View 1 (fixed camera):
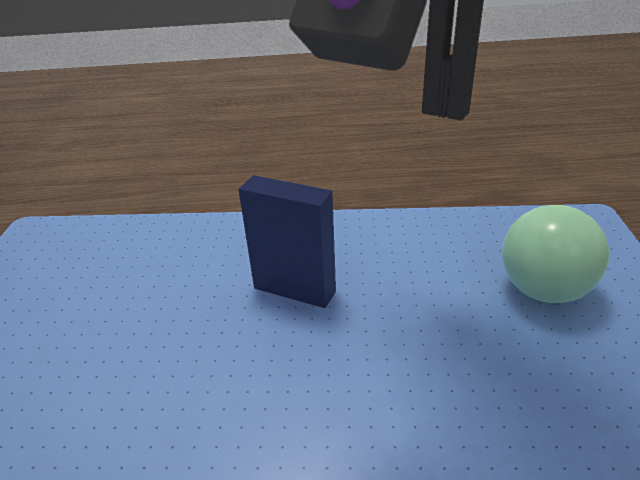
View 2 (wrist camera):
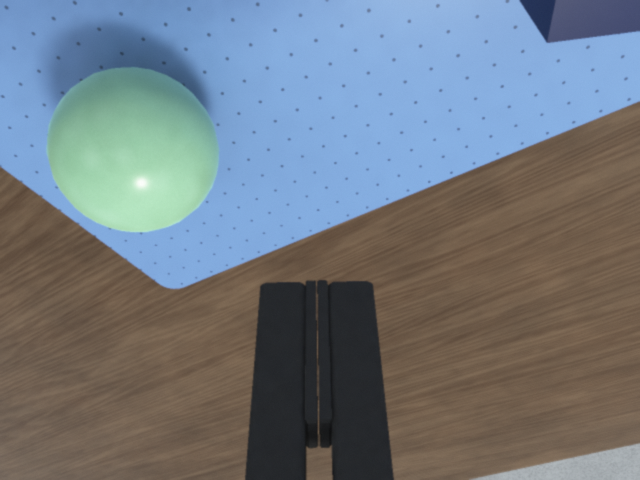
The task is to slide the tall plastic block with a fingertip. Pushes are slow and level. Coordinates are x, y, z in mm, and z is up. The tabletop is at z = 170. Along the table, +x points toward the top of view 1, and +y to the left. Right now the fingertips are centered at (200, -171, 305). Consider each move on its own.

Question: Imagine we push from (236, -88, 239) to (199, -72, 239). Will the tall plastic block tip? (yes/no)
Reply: yes

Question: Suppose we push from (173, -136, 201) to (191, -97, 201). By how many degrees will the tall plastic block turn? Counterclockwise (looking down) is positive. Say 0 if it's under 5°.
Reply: 0

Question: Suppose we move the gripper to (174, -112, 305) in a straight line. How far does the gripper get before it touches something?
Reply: All the way

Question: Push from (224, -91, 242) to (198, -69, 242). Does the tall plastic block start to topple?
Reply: Yes

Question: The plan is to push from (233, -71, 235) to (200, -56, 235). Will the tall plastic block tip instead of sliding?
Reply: Yes.

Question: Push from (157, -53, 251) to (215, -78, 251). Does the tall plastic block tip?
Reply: Yes.

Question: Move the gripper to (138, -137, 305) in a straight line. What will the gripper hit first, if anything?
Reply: Nothing
